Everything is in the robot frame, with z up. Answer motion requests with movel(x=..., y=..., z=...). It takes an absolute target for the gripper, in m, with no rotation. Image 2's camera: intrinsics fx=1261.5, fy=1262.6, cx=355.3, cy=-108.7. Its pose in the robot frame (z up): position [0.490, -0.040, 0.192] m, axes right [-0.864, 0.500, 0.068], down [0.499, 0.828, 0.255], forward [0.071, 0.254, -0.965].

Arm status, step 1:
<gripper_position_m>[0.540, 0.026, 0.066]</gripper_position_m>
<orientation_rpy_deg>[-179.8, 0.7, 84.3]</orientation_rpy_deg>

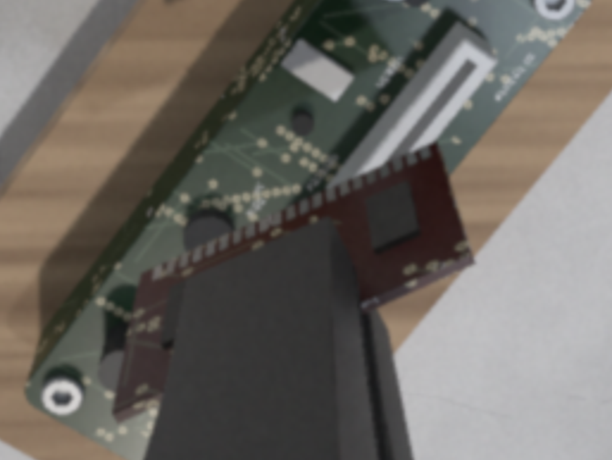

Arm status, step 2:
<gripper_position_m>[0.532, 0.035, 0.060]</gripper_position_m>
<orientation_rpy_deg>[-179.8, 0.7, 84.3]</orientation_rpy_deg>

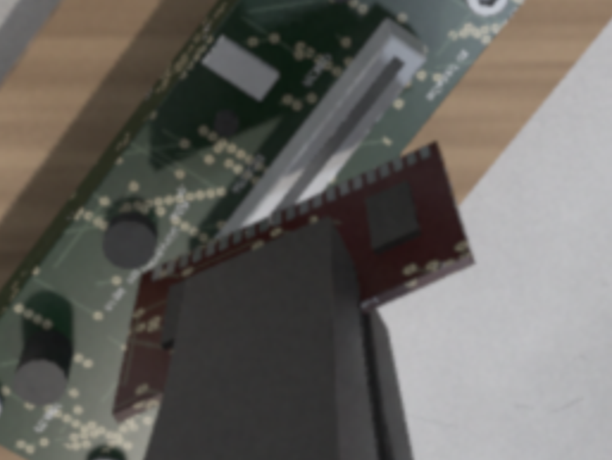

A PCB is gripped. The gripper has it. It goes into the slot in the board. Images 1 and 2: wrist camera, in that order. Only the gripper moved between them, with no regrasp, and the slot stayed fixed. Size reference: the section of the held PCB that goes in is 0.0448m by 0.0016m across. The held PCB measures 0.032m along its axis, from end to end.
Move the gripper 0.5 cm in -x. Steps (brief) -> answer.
Now at [0.532, 0.035, 0.060]
Move by [-0.005, 0.000, 0.000]
x: 0.532 - 0.005 = 0.527
y: 0.035 + 0.000 = 0.035
z: 0.060 + 0.000 = 0.060
Answer: movel(x=0.527, y=0.035, z=0.060)
